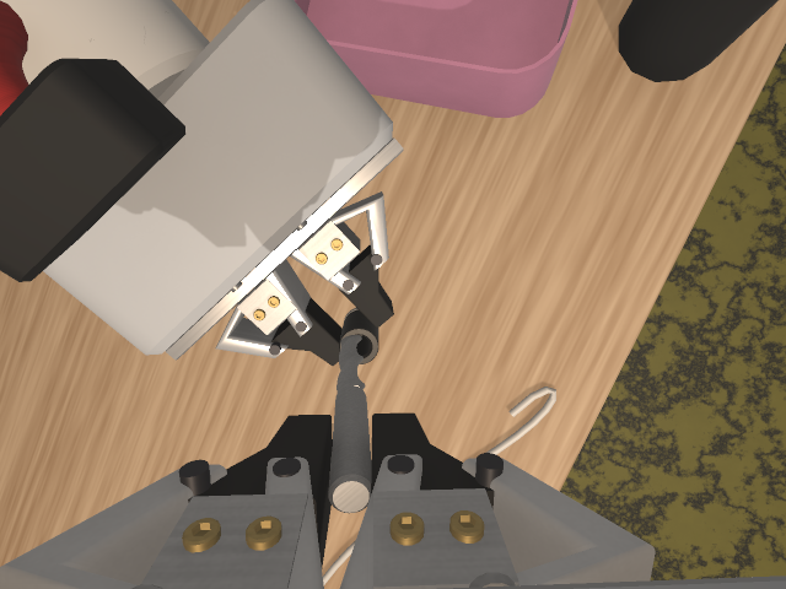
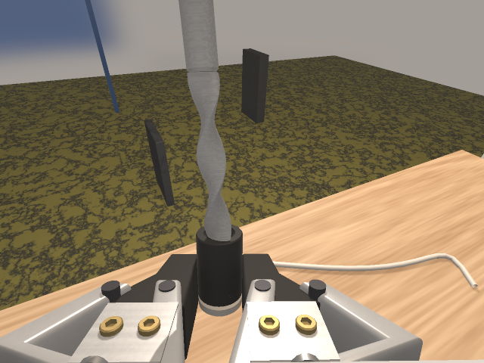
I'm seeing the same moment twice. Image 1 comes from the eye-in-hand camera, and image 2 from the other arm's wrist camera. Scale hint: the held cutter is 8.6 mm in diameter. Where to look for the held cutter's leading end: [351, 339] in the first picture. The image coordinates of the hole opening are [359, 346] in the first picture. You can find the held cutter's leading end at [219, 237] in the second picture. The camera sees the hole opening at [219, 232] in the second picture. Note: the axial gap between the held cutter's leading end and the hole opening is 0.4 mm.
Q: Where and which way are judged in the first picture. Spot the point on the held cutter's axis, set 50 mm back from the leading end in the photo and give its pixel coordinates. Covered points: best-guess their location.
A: [351, 399]
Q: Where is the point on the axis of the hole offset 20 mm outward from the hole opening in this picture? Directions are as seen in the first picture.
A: [356, 369]
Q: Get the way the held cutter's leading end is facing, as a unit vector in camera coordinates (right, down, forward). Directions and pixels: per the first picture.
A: [-0.10, -0.23, 0.97]
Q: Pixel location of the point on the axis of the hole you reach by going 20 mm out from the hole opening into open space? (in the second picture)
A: [218, 175]
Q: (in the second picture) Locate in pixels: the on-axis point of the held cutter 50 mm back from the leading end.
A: [202, 70]
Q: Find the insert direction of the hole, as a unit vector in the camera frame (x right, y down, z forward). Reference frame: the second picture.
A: [-0.01, 0.96, 0.28]
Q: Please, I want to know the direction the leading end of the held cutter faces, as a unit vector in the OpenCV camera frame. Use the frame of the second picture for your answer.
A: [0.06, 0.96, 0.28]
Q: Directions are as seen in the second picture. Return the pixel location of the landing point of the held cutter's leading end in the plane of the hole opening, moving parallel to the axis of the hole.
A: [219, 238]
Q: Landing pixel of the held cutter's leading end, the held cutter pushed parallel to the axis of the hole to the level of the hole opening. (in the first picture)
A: [351, 339]
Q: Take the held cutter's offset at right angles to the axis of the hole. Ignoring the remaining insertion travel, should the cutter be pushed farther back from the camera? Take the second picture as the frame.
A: Yes.
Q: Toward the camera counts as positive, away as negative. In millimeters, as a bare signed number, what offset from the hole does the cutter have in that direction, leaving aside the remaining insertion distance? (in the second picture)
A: 4.3
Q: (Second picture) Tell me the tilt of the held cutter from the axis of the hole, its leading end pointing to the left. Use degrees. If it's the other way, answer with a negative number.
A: -4.1
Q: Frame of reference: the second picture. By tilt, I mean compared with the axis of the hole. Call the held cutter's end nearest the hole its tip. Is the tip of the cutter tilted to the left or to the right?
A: The tip is tilted to the right.
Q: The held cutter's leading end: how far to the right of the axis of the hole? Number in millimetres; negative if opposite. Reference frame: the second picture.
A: -0.2
